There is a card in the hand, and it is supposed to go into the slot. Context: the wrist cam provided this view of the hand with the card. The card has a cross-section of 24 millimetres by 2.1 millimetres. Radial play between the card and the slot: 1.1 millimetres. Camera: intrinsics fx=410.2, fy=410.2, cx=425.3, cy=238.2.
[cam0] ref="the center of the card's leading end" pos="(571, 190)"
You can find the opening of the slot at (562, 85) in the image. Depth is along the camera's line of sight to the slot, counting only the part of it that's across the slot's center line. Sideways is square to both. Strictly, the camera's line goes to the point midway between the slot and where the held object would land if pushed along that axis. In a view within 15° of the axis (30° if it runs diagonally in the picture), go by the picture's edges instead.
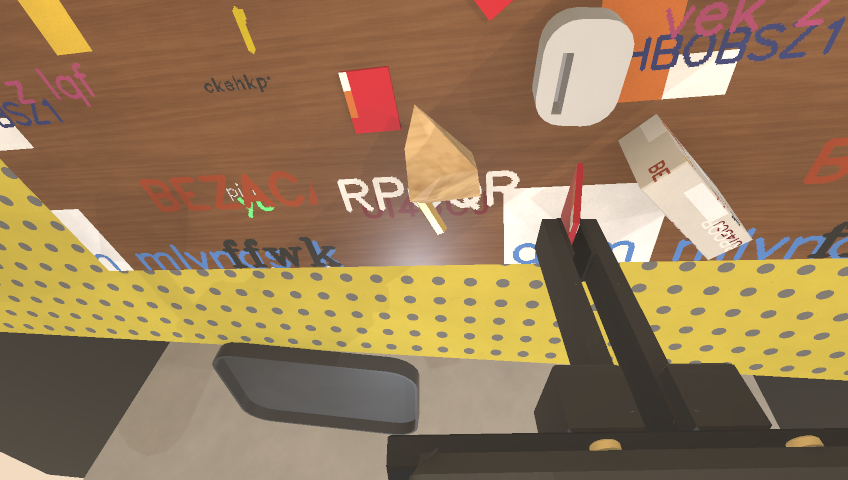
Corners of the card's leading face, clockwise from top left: (577, 162), (583, 163), (566, 214), (561, 213)
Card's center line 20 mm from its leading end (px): (568, 226)
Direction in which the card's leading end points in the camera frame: [0.29, -0.68, 0.67]
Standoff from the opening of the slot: 4.82 cm
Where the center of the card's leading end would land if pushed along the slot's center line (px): (555, 125)

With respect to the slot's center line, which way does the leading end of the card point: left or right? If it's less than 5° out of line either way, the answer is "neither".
Right

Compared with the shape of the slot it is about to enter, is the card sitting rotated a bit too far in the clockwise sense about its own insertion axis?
Yes

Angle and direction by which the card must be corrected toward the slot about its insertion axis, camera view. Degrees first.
2° counterclockwise

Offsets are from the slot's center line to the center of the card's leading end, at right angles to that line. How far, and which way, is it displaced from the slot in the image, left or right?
7.1 mm left

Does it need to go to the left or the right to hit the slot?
right

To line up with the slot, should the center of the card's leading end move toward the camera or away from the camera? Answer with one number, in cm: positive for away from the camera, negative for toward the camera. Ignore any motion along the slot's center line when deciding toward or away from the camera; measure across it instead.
-1.71

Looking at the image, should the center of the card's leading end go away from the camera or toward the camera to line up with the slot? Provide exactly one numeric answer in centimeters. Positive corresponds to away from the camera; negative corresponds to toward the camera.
-1.71
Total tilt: 11°
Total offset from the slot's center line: 1.86 cm
